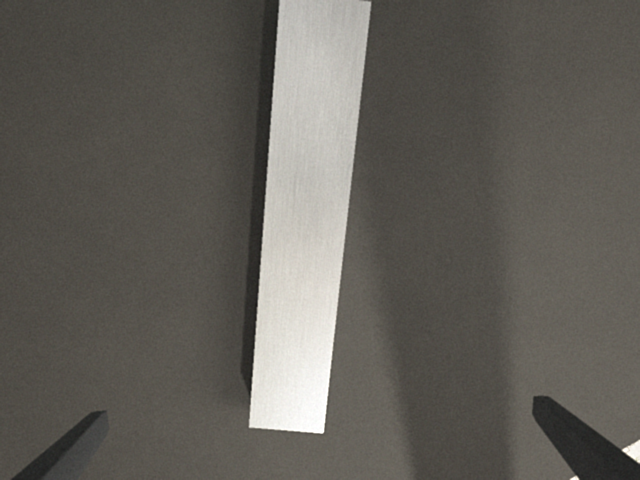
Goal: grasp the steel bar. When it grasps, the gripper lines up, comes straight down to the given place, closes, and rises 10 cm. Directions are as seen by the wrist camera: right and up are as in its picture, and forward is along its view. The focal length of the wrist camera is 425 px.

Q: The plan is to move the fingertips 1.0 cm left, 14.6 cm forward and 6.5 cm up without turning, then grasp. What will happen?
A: It swings in the fingers, since they grip too far from its center of mass.

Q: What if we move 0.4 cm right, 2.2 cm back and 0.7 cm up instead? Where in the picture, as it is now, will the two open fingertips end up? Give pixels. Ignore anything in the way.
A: (59, 434) and (625, 414)

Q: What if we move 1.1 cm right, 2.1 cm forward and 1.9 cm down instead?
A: (191, 459) and (534, 447)
